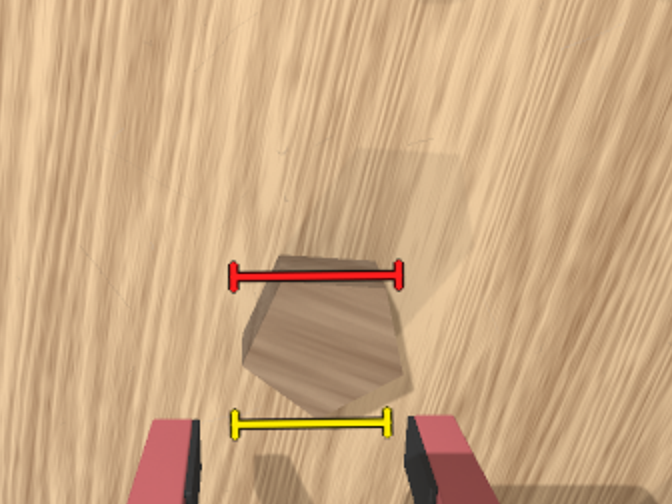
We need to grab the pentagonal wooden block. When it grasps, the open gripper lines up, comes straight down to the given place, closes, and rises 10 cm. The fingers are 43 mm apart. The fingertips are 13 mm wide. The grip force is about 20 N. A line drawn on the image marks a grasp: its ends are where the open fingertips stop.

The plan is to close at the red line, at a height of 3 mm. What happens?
It's held firmly, and lifts cleanly.
